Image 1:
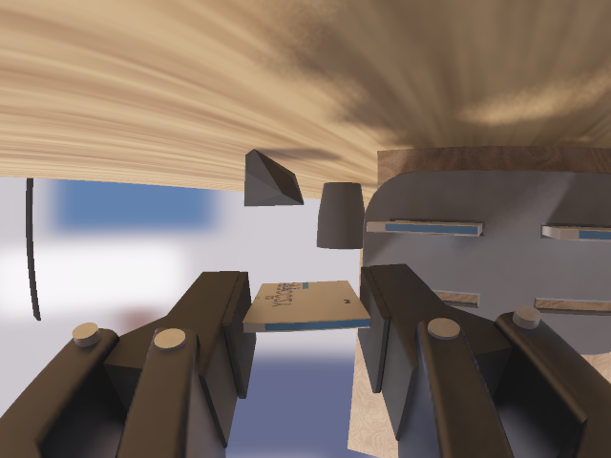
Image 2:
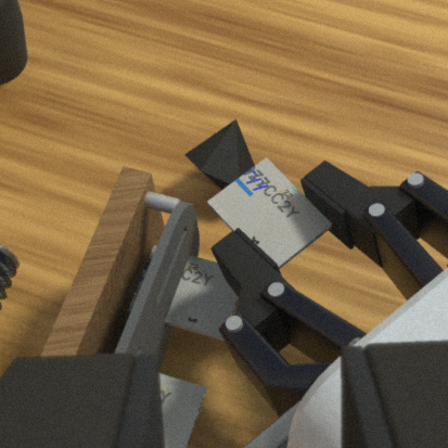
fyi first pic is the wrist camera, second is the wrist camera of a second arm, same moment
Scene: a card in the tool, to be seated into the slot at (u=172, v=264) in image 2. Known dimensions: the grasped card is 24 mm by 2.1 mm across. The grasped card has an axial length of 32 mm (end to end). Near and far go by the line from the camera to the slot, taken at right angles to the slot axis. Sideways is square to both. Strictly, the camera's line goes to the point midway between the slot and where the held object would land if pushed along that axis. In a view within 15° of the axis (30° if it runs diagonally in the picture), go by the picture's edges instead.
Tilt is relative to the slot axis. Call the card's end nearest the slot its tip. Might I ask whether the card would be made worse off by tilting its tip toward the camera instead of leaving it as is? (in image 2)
No

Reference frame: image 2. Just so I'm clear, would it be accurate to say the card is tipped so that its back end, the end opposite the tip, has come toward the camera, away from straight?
Yes

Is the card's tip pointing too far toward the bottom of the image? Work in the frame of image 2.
No

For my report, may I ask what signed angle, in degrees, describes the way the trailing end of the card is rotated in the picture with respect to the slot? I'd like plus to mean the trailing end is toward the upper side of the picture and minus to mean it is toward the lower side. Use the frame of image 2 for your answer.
-29°

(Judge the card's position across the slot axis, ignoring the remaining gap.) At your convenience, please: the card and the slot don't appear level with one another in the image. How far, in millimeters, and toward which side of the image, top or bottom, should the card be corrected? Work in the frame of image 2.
Toward the bottom, 30.1 mm

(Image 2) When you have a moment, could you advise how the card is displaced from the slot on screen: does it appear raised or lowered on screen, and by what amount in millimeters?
Raised, 30.1 mm

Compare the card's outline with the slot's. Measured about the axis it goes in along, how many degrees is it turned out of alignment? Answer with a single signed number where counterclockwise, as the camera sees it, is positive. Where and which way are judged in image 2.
+3 degrees

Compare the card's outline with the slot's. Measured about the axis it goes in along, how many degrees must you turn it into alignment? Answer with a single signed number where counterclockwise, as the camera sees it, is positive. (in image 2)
-3 degrees

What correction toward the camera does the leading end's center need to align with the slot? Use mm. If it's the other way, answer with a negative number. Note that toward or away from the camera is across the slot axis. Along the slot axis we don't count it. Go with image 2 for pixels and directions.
15.5

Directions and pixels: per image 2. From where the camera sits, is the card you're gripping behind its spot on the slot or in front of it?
Behind
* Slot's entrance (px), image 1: (432, 296)
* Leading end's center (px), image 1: (305, 285)
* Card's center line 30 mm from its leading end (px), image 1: (306, 322)
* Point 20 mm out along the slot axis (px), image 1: (414, 318)
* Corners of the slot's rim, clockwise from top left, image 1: (389, 287), (478, 295), (477, 305), (389, 296)
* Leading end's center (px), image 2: (237, 180)
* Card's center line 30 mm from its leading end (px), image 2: (298, 244)
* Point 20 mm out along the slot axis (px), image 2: (235, 281)
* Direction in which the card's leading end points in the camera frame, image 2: [-0.63, -0.67, 0.39]
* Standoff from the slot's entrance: 9.6 mm
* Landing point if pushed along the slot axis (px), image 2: (208, 173)
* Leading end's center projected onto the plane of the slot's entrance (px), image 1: (322, 280)
